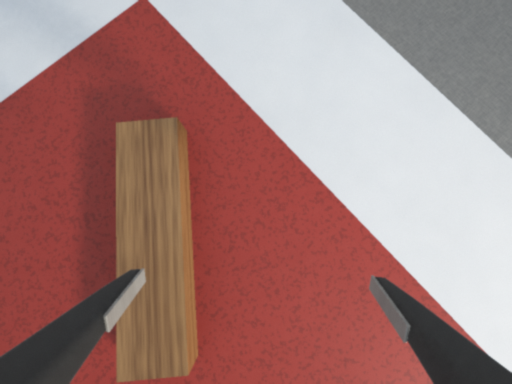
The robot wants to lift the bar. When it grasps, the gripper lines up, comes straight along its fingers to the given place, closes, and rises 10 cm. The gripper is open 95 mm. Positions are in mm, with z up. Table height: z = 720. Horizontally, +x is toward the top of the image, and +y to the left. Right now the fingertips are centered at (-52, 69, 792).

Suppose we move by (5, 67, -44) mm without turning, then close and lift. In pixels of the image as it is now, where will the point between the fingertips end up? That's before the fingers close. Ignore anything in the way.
(147, 255)

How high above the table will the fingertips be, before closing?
28 mm

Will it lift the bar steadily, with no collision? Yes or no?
No
